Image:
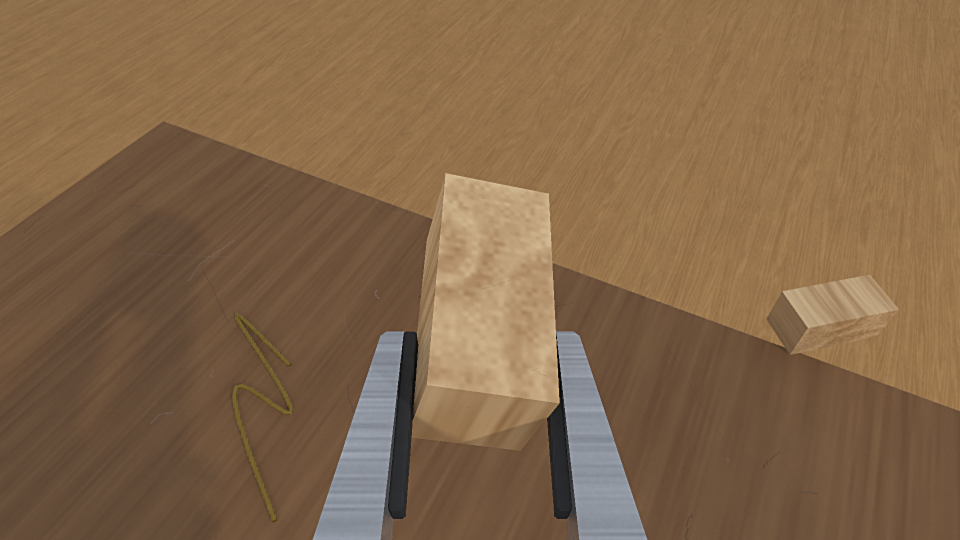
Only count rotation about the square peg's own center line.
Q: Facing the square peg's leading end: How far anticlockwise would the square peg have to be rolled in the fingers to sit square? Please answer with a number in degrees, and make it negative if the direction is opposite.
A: -14

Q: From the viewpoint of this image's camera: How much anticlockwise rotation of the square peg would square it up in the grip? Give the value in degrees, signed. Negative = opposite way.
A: 14

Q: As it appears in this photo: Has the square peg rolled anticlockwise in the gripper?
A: No
